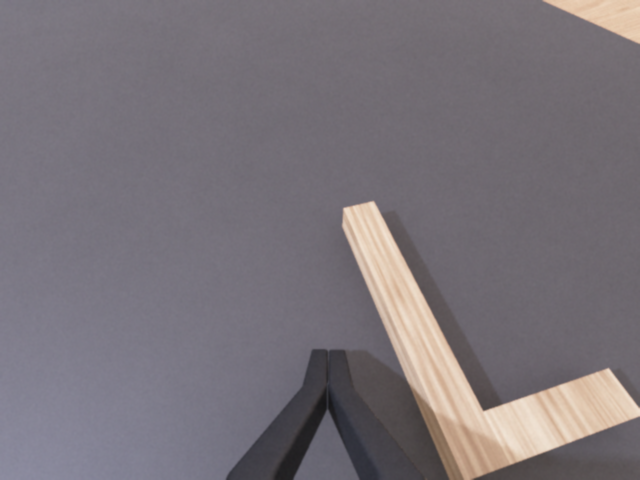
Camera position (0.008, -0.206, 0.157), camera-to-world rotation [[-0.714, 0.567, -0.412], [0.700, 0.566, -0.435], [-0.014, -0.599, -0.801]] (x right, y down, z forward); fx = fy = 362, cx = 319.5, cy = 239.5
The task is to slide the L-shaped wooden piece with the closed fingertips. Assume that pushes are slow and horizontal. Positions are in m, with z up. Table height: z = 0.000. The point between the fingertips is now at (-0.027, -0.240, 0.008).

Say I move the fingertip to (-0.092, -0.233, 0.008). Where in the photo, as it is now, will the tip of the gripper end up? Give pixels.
(434, 276)

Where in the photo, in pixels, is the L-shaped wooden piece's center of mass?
(444, 343)

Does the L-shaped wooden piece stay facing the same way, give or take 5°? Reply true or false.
false
